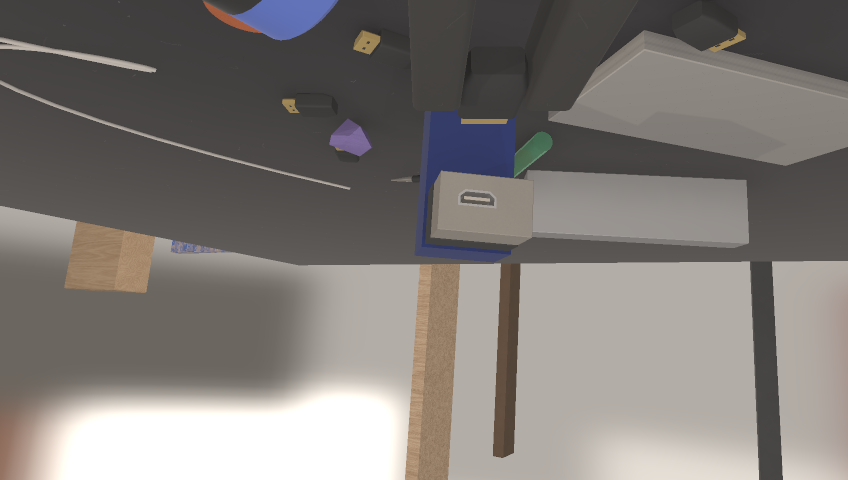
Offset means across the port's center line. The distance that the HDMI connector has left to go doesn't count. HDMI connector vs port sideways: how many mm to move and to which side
12 mm, right
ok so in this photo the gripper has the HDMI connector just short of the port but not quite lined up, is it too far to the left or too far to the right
too far to the left
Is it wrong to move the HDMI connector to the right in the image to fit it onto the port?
No
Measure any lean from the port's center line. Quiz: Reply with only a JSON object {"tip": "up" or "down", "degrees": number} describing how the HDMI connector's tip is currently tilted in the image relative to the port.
{"tip": "down", "degrees": 2}
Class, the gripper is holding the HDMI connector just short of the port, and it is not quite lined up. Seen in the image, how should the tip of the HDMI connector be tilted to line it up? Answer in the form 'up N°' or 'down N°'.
up 2°
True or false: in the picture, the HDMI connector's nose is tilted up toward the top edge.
False
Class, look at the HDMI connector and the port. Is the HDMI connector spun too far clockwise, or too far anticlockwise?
anticlockwise
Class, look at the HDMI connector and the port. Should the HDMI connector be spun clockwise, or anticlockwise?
clockwise
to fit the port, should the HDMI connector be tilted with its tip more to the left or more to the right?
left
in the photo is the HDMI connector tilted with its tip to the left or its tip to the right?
right
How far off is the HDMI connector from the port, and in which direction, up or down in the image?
11 mm up
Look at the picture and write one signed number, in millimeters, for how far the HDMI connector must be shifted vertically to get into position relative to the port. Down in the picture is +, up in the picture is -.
+11 mm
